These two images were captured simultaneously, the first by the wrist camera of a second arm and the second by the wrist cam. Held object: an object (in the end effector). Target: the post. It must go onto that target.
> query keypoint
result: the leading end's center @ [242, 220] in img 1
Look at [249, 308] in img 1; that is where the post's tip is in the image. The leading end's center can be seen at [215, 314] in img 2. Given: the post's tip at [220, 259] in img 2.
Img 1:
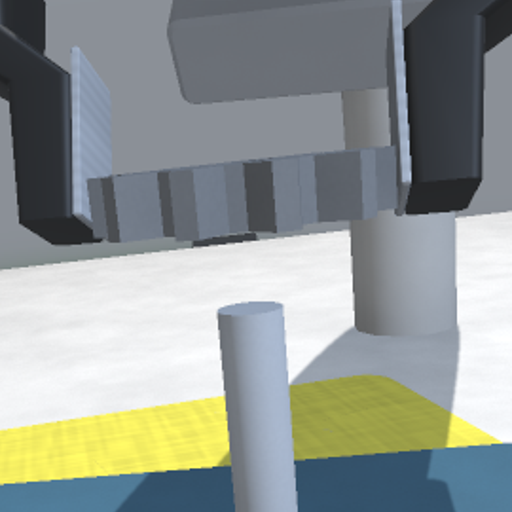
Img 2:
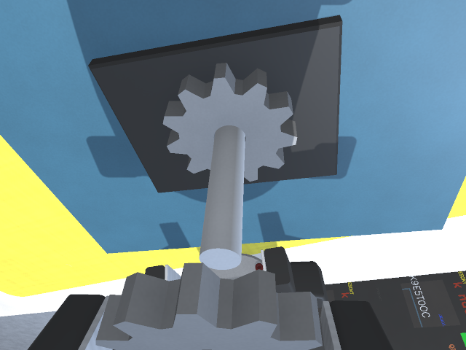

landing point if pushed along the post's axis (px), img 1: [249, 308]
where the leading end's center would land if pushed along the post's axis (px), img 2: [219, 259]
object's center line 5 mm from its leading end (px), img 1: [239, 190]
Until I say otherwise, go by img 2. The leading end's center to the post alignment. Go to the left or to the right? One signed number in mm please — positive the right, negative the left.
+0.1
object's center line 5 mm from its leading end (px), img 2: [213, 336]
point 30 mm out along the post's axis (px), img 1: [234, 124]
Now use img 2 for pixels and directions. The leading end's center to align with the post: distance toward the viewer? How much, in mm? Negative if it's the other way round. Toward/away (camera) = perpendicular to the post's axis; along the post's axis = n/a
0.0
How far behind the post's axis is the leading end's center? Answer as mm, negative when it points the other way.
0.0
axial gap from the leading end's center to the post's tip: 14.7 mm
